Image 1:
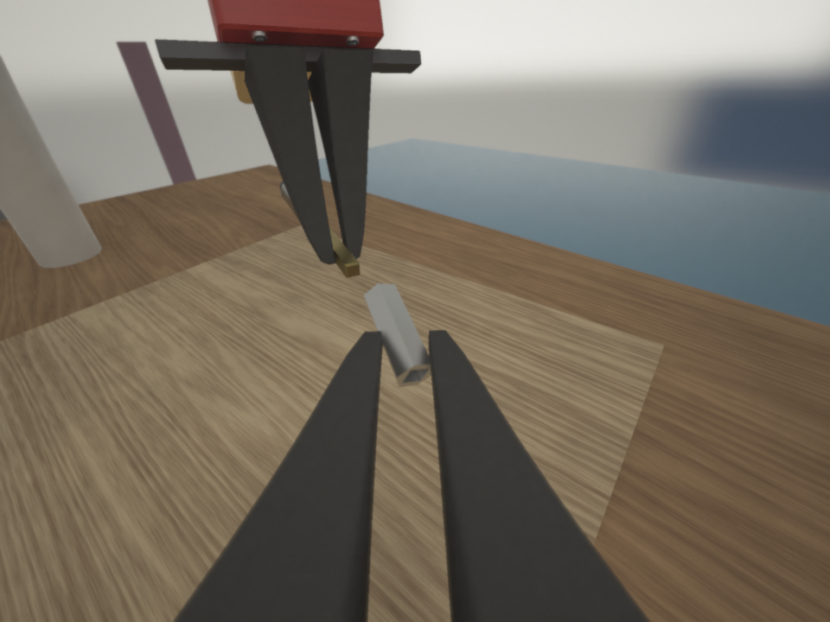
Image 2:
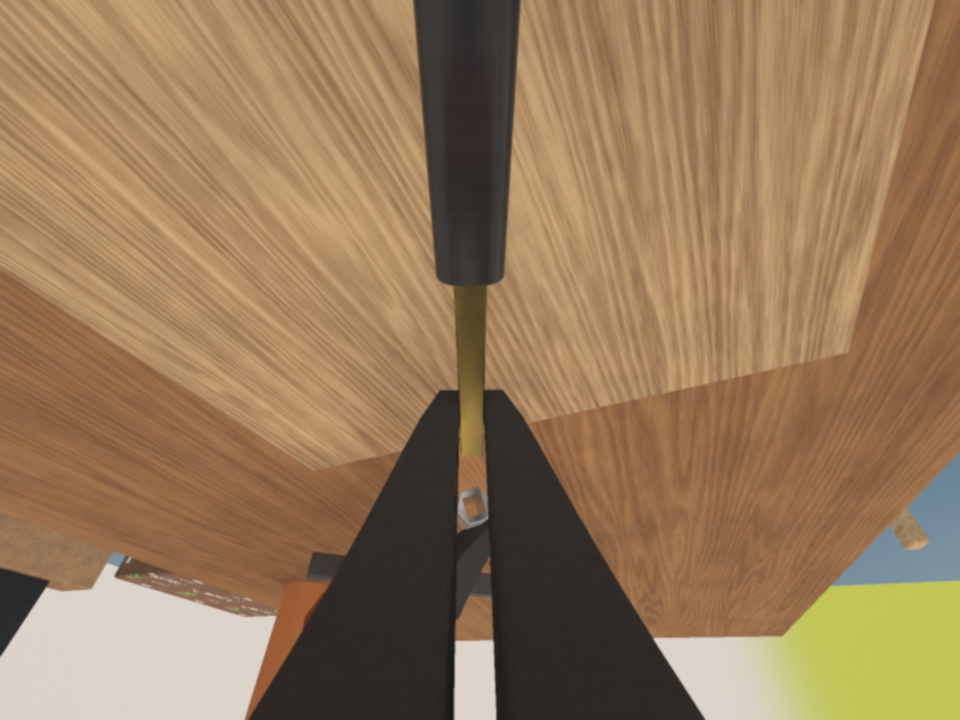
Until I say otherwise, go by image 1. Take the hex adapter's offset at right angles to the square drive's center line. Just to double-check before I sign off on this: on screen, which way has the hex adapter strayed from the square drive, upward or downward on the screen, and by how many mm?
Upward, 4 mm

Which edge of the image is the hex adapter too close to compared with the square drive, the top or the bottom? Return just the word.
top

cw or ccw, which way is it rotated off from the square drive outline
cw

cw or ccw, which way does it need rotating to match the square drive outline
ccw

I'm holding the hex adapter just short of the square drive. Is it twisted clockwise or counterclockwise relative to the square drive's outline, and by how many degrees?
Clockwise, 17 degrees.

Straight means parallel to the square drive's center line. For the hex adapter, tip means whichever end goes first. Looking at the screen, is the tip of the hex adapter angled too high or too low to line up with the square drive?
Too high

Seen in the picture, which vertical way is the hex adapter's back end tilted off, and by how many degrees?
Down, 19°

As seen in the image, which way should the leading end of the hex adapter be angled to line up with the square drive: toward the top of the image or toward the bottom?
bottom

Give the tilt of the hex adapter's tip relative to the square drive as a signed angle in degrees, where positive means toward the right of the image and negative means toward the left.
+3°
